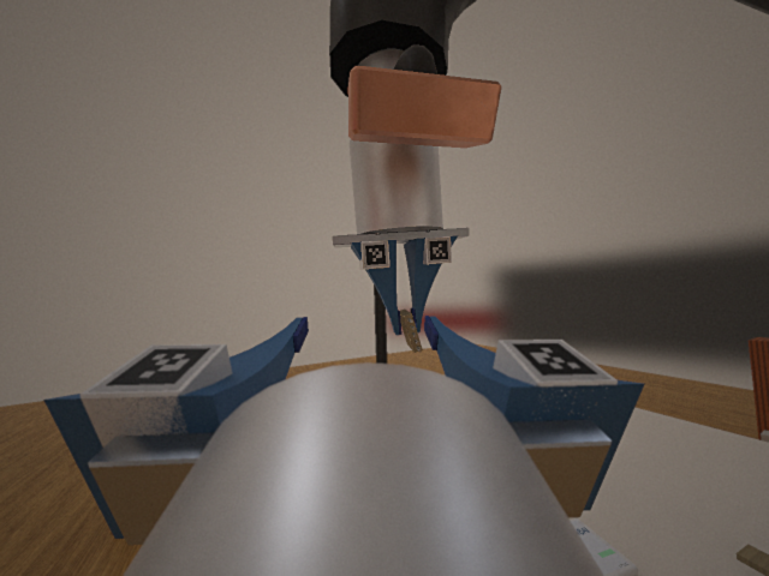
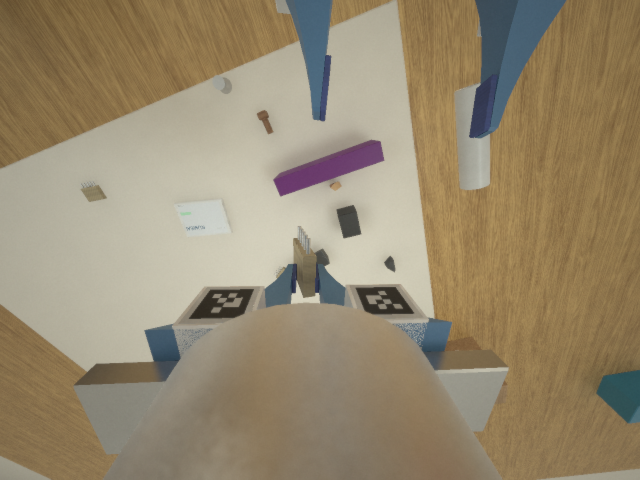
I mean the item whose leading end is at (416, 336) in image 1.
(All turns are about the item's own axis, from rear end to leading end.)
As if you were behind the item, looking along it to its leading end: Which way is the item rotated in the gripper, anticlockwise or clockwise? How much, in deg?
Clockwise, 13°
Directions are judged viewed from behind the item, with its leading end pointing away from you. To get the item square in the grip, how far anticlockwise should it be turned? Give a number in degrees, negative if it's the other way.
13
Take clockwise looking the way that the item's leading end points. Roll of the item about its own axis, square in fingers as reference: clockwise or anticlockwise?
Clockwise
